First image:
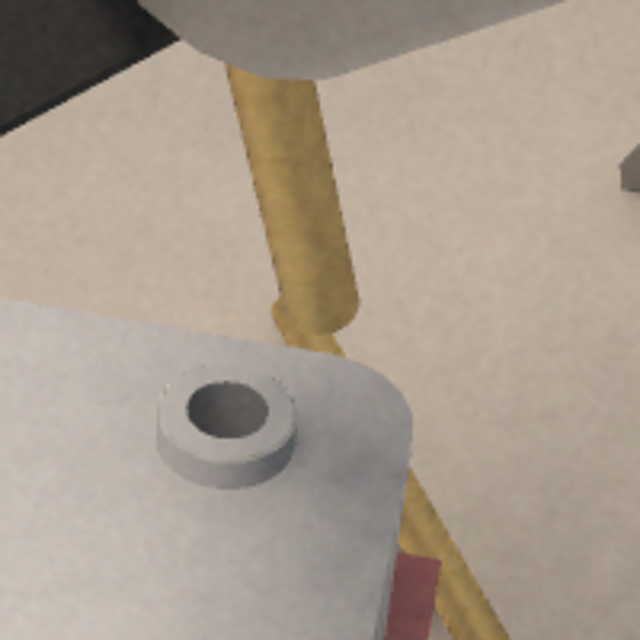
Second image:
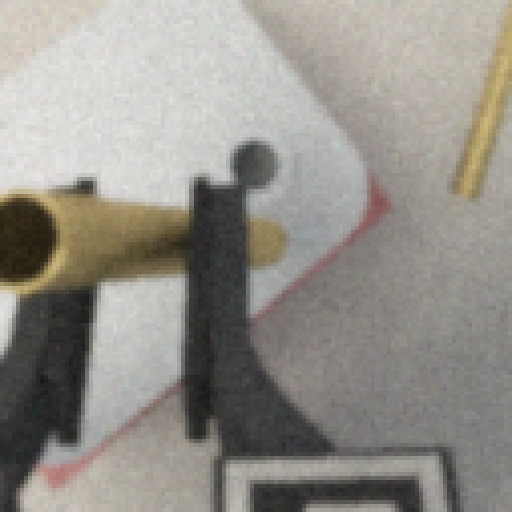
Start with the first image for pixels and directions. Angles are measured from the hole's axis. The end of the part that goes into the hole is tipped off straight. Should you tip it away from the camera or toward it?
toward

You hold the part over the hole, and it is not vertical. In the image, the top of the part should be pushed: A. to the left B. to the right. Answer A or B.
B

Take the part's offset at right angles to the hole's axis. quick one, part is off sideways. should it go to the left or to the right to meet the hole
to the left

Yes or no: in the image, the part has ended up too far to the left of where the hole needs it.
No

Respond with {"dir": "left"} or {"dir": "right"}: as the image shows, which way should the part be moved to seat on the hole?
{"dir": "left"}

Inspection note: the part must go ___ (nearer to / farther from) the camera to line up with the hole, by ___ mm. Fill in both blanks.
Farther from, 8 mm

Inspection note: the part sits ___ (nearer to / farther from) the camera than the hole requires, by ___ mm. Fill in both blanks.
Nearer to, 8 mm

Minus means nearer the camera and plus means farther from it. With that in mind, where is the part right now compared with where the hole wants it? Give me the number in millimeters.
-8 mm
